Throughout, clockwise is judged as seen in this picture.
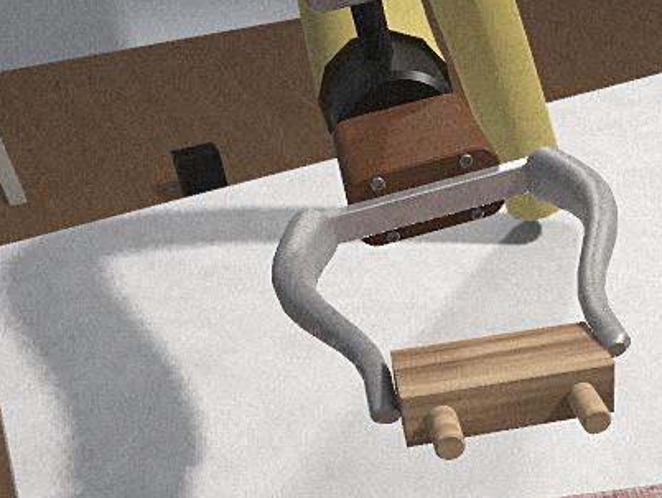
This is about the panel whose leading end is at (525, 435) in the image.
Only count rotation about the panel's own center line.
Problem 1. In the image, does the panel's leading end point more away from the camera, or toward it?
toward
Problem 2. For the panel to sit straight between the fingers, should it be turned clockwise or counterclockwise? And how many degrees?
counterclockwise, 8°
